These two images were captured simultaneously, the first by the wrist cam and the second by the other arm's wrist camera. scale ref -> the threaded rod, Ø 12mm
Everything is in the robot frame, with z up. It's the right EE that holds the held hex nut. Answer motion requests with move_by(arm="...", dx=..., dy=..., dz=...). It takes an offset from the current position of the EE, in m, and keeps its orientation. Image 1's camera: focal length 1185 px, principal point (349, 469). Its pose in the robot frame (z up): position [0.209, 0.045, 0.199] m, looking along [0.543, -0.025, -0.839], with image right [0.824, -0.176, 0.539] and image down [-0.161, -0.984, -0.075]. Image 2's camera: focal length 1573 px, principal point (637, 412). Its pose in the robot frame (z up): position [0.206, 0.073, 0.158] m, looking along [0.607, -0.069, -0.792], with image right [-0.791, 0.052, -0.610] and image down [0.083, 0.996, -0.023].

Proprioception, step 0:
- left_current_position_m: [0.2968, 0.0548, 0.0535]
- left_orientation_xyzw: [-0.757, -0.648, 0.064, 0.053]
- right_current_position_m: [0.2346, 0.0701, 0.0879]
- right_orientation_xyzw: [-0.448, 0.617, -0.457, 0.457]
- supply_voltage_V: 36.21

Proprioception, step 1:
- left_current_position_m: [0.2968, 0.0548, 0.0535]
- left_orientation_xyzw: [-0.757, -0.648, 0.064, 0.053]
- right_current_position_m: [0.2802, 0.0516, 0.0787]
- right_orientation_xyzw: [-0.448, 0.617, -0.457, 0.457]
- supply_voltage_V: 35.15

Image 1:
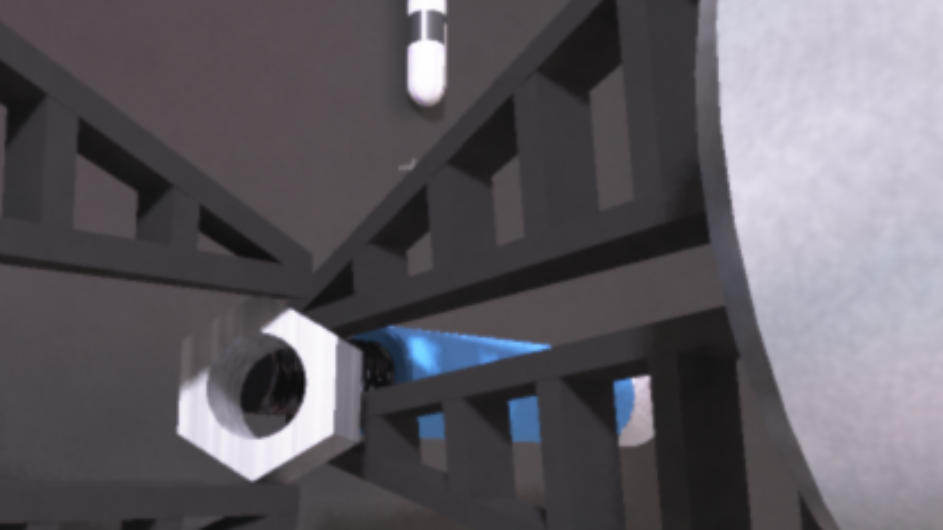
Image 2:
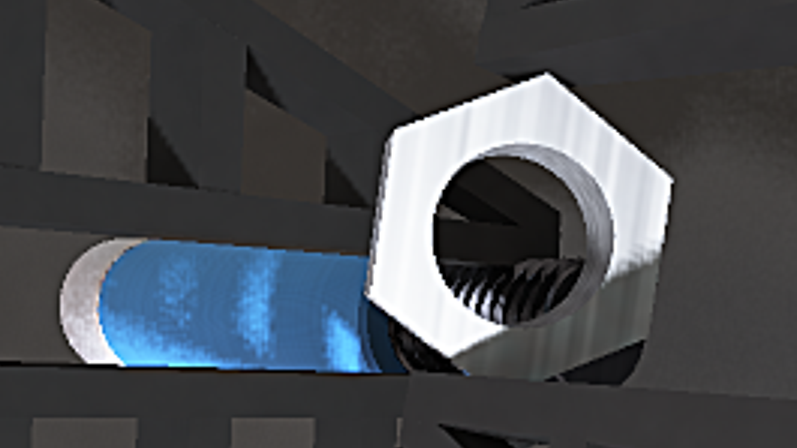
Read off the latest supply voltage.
35.15 V
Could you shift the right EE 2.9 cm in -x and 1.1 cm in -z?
move_by(arm="right", dx=-0.0290, dy=0.0000, dz=-0.0110)
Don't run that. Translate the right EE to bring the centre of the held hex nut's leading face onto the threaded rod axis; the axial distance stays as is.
move_by(arm="right", dx=-0.0015, dy=0.0060, dz=-0.0140)
